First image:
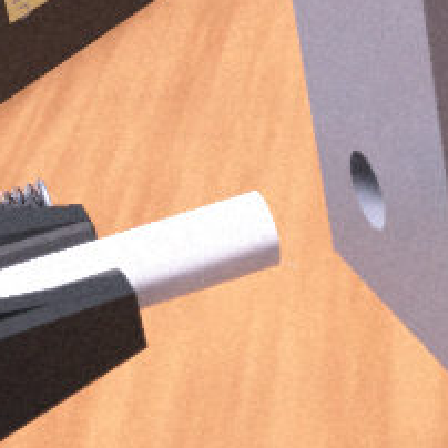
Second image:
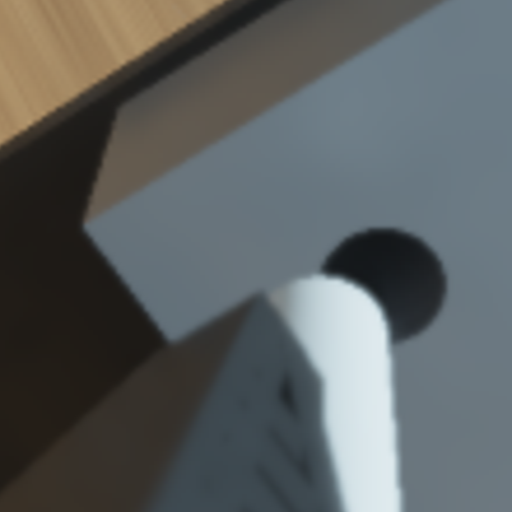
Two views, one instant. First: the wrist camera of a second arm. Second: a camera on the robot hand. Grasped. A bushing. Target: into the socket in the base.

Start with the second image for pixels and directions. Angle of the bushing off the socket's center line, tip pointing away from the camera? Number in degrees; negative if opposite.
0
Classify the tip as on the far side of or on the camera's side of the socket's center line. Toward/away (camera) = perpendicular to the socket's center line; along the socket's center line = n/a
Camera's side
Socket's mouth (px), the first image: (367, 189)
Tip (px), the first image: (265, 228)
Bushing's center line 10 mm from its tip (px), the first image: (170, 258)
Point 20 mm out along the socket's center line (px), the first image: (175, 250)
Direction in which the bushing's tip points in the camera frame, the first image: [0.94, -0.27, 0.20]
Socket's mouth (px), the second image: (382, 287)
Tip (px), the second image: (318, 339)
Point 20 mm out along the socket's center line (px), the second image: (393, 449)
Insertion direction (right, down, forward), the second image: [0.02, -0.36, 0.93]
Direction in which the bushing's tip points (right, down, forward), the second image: [0.02, -0.36, 0.93]
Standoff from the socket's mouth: 9.9 mm
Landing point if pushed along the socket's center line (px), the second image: (318, 266)
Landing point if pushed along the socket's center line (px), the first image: (357, 199)
